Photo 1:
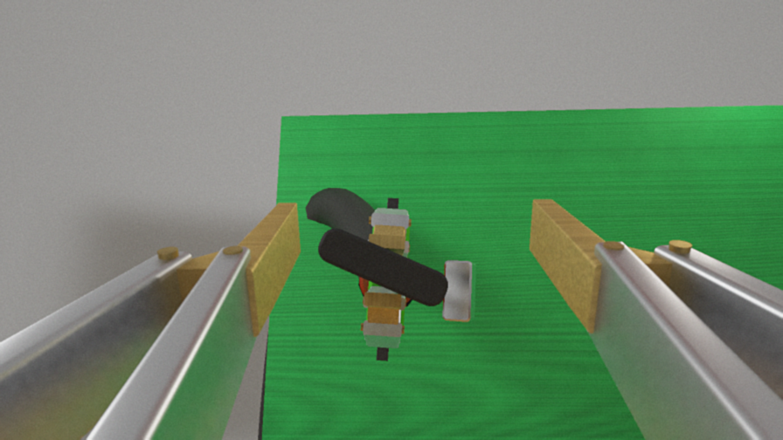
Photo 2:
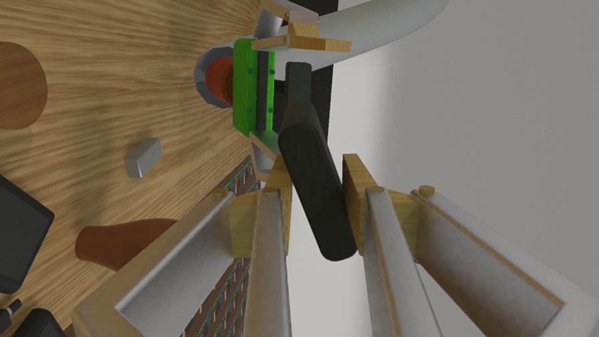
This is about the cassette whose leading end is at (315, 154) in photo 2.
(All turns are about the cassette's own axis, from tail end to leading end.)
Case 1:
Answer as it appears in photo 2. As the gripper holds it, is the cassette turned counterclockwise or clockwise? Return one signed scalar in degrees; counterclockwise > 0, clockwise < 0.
+19
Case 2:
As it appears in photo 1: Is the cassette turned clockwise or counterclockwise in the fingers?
Clockwise
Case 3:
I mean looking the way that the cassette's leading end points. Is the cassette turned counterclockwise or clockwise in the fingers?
Counterclockwise
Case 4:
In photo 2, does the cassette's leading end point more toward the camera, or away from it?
Away
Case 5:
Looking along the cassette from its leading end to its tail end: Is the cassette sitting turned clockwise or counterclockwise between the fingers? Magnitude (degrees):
Clockwise, 19°
